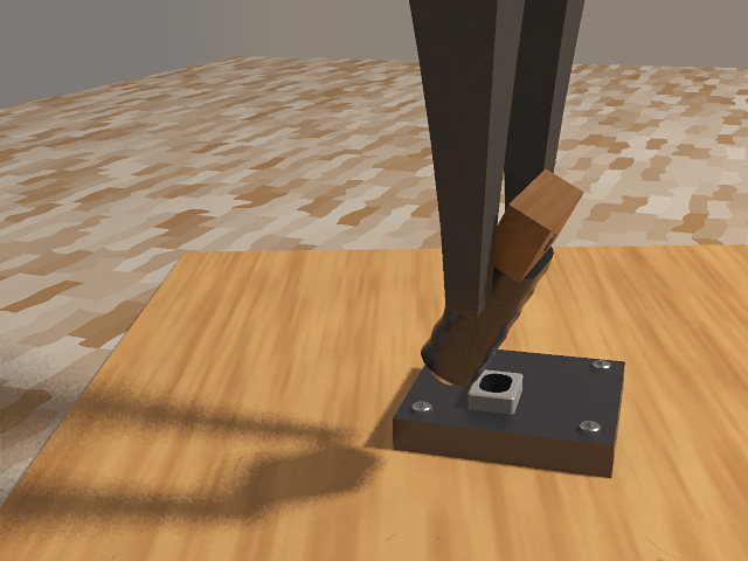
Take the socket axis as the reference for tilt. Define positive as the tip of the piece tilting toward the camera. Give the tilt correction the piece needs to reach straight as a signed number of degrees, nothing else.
17

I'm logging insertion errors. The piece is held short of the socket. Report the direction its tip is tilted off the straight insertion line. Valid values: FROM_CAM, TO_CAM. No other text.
FROM_CAM

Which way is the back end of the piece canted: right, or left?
It's canted right.

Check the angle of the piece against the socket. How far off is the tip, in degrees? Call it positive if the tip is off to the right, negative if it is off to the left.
-24°

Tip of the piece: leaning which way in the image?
Left

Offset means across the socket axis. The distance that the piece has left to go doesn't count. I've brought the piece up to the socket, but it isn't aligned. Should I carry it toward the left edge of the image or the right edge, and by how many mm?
The right edge, 10.5 mm

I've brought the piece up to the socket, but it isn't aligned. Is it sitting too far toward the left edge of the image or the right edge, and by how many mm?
The left edge, 10.5 mm

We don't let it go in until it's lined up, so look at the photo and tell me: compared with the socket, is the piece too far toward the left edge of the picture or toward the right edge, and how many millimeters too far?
Toward the left edge, 10.5 mm

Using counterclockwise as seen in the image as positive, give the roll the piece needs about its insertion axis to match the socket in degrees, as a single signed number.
10

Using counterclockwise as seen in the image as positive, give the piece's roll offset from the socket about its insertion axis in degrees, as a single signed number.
-10

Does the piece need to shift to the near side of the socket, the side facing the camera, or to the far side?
far

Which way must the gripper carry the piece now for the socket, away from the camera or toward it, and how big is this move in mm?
Away from the camera, 21.8 mm.

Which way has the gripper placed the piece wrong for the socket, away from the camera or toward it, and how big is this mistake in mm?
Toward the camera, 21.8 mm.
